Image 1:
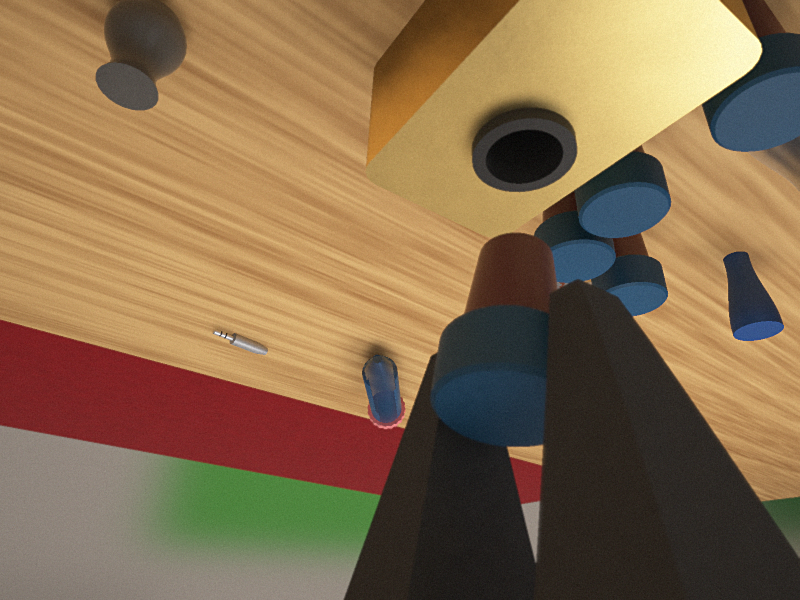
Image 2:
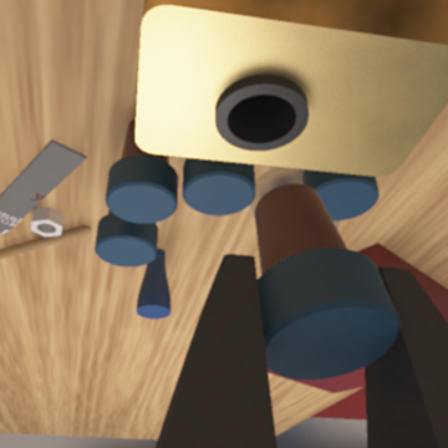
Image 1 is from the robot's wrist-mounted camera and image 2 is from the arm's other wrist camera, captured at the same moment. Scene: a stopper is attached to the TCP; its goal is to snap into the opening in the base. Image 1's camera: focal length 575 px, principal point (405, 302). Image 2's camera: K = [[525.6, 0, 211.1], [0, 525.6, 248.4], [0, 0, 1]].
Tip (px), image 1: (515, 259)
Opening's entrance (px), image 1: (524, 158)
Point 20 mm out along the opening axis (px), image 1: (529, 215)
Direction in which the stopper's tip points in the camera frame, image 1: [0.17, -0.75, 0.64]
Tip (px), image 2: (287, 209)
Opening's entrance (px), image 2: (261, 120)
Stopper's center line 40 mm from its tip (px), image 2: (329, 343)
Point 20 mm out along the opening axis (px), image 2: (265, 171)
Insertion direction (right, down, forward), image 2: [0.00, -0.87, 0.50]
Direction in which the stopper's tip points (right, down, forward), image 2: [-0.12, -0.74, 0.67]
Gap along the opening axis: 39.0 mm
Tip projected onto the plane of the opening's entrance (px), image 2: (277, 99)
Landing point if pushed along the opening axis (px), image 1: (505, 138)
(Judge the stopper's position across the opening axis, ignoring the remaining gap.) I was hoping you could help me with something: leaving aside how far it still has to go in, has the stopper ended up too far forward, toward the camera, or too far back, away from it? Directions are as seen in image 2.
forward
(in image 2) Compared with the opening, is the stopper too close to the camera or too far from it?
Too close
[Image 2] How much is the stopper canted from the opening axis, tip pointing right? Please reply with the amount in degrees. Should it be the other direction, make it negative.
-8
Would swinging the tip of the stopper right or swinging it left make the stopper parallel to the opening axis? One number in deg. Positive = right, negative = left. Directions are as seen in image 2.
+8
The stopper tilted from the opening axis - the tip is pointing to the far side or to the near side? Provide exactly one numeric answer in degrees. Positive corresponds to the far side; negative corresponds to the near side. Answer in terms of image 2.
+11
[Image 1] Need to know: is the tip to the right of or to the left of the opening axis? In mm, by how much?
Left, 4.4 mm
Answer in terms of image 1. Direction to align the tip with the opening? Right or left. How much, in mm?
Right, 4.4 mm
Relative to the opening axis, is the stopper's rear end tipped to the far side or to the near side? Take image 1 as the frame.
Near side
